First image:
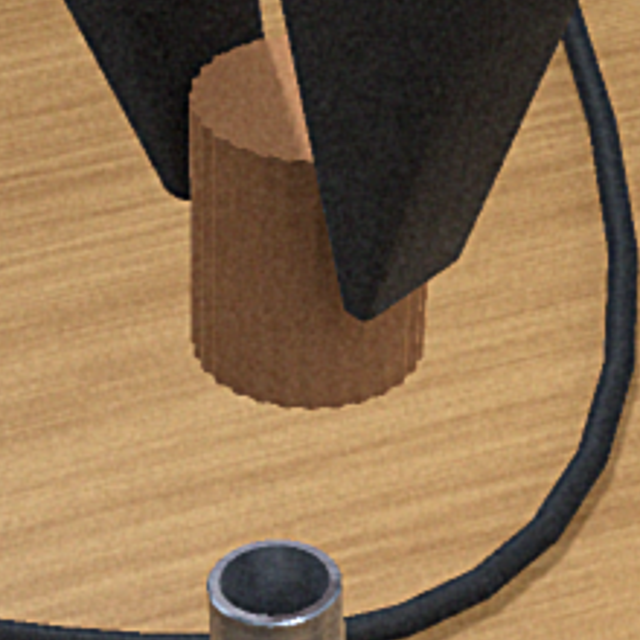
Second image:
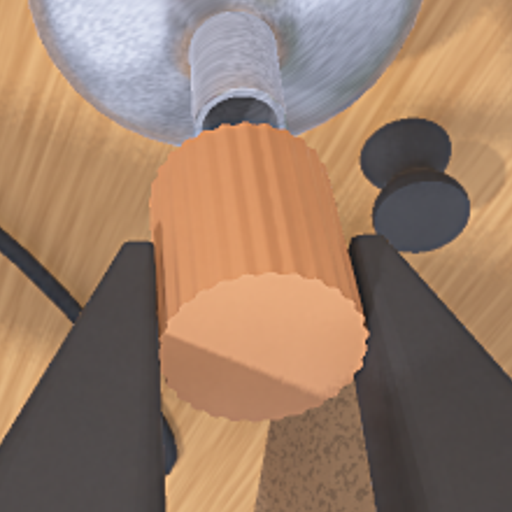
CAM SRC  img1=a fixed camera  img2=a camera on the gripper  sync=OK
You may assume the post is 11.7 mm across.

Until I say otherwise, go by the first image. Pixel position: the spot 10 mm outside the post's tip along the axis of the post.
x=268, y=488
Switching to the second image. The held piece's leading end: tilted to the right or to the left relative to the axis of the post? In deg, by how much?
Left, 2 deg
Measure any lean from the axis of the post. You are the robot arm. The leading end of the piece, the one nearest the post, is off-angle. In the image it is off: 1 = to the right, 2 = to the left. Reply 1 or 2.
2
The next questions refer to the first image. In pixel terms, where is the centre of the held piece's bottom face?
x=308, y=341
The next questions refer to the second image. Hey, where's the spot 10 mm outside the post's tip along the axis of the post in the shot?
x=245, y=179
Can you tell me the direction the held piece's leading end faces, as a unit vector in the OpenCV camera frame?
[-0.03, -0.69, 0.73]
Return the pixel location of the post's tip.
x=240, y=128
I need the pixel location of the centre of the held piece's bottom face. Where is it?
x=239, y=199
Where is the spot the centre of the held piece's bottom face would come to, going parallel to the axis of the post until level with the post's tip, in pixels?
x=229, y=85
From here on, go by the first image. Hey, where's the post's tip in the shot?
x=274, y=580
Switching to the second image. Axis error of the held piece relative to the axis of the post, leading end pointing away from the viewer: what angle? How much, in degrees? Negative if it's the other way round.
+2
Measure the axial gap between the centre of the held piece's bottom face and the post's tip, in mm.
21.2 mm
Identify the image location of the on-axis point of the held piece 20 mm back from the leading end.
x=259, y=328
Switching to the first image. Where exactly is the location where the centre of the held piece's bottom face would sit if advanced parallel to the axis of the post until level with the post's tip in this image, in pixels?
x=317, y=540
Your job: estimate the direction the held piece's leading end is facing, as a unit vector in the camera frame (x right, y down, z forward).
[-0.04, 0.75, 0.66]
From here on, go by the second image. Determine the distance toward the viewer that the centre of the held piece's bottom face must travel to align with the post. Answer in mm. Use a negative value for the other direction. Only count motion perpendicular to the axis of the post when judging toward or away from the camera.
-6.4
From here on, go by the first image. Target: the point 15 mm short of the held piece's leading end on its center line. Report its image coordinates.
x=311, y=185
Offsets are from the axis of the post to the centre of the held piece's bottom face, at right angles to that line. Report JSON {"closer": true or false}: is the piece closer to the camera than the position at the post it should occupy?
{"closer": false}
